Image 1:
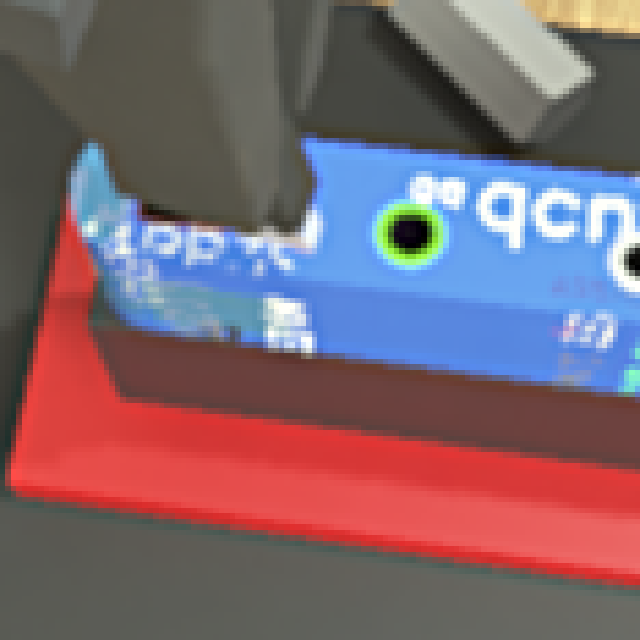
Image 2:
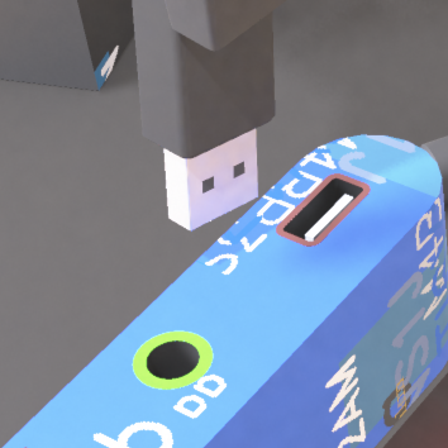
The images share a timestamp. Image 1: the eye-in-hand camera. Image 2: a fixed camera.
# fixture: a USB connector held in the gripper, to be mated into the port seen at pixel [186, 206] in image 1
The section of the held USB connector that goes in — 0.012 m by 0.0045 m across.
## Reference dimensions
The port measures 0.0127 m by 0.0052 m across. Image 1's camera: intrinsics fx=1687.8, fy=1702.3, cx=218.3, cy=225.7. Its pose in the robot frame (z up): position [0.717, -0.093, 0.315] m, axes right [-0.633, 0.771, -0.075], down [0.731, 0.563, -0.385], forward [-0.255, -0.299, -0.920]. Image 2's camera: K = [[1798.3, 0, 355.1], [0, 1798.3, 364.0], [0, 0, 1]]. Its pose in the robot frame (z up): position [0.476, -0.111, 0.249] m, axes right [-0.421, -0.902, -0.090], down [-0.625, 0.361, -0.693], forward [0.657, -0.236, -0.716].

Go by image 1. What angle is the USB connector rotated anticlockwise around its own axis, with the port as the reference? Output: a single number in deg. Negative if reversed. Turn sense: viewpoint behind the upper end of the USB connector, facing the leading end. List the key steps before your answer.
Across its leading end, its midline runs from (273, 245) to (282, 216)
Matched to the port, that would run from (275, 245) to (280, 215)
So it's rolled about 10° clockwise
Final answer: -10
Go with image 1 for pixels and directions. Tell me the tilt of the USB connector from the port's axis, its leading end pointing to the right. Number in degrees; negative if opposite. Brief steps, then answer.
Leading end at (277, 230)
10 mm back along its center line: (261, 201)
If it were straight, that would be at (274, 201)
The difference has a component of 12.7 px to the left
At about 7.4 px/mm, that's 12.7 / 7.4 = 1.7 mm
Its upper end leans asin(1.7 / 10) = 10° that way, so its leading end points to the right
Final answer: 10
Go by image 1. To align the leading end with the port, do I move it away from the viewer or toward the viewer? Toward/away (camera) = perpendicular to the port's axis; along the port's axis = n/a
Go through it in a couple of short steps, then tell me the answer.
Image 1: leading end at (277, 230), port at (186, 206)
Image 2: leading end at (214, 208), port at (323, 209)
Let g be the gap along the axis, d the offset away from image 1's camera, and s the offset to the right in image 1
s ≈ 12.4 mm
In image 1 it looks -6.3 mm out along the axis: 0.41 g + 0.91 d - 0.06 s = -6.3
In image 2 it looks 2.1 mm out along the axis: 0.76 g - 0.25 d - 0.6 s = 2.1
Solving: g = 9.2 mm, d = -10.2 mm
Final answer: Away
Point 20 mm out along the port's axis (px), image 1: (172, 147)
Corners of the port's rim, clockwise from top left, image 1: (147, 184), (231, 195), (225, 227), (141, 217)
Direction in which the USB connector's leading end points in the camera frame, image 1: [0.25, 0.39, 0.89]
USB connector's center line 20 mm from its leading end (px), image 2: (206, 71)
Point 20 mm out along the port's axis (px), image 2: (307, 93)
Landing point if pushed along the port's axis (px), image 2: (224, 260)
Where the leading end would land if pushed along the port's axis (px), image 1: (280, 255)
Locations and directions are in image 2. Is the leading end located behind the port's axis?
No
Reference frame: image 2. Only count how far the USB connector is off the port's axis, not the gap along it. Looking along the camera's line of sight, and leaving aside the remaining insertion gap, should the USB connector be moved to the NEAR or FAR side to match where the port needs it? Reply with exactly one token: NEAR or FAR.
FAR
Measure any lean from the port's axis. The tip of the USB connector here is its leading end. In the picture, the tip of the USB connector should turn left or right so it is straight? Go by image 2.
right
